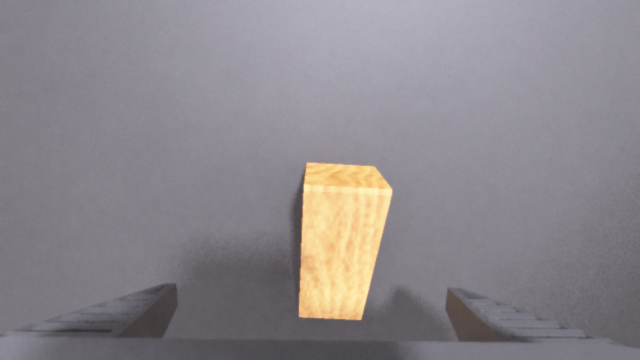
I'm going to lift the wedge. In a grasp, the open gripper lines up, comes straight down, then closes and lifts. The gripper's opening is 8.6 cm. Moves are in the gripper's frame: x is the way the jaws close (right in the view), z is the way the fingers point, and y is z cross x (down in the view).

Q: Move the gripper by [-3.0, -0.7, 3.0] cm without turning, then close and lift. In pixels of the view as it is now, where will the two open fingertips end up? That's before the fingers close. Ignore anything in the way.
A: [126, 236] and [346, 240]

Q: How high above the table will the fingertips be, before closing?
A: 1.3 cm

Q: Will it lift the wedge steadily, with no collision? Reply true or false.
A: false
